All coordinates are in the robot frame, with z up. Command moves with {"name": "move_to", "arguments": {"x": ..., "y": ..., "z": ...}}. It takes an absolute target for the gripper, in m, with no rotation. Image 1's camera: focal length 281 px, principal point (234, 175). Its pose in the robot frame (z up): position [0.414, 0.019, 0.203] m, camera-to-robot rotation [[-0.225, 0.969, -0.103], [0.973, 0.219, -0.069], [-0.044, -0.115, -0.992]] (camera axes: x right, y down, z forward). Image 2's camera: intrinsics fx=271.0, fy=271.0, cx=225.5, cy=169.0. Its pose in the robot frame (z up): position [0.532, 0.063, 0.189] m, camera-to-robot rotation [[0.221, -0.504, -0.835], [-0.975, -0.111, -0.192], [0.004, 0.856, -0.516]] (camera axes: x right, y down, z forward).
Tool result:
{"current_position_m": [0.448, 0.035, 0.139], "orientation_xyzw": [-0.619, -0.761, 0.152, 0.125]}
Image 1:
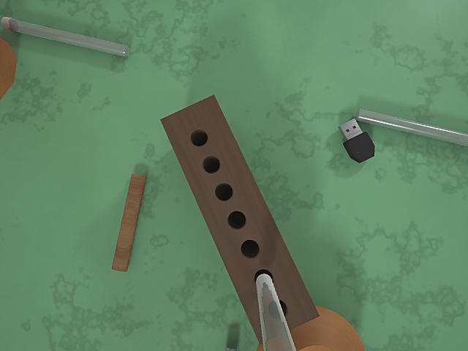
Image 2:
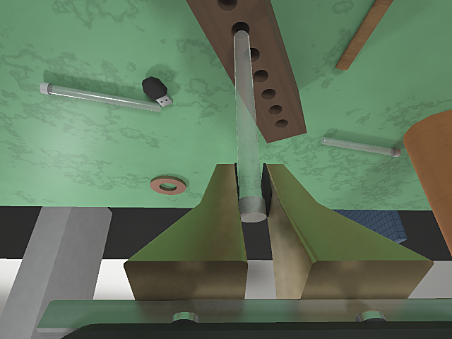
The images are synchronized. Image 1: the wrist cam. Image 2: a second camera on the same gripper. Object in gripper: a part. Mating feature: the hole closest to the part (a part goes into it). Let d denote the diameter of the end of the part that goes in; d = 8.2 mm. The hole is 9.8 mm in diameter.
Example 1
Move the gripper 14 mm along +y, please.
{"name": "move_to", "arguments": {"x": 0.448, "y": 0.049, "z": 0.139}}

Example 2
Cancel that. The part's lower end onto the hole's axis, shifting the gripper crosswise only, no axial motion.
{"name": "move_to", "arguments": {"x": 0.448, "y": 0.035, "z": 0.139}}
